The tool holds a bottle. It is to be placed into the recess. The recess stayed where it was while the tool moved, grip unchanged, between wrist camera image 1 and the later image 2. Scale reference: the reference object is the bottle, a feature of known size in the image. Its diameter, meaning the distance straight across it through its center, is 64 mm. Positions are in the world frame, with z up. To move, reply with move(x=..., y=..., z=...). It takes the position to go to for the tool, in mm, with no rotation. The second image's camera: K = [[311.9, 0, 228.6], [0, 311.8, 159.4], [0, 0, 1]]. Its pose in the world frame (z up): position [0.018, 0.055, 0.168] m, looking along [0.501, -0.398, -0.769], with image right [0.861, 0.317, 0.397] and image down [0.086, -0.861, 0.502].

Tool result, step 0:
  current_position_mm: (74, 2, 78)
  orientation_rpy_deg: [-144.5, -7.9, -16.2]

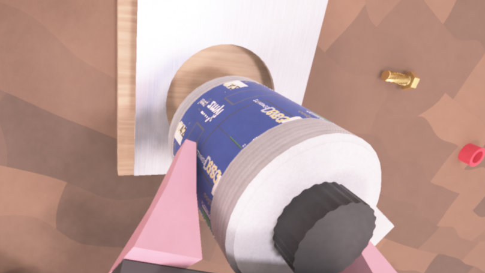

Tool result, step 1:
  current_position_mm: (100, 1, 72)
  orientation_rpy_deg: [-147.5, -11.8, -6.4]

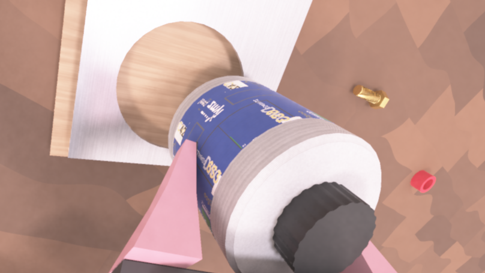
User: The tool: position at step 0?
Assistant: (74, 2, 78)
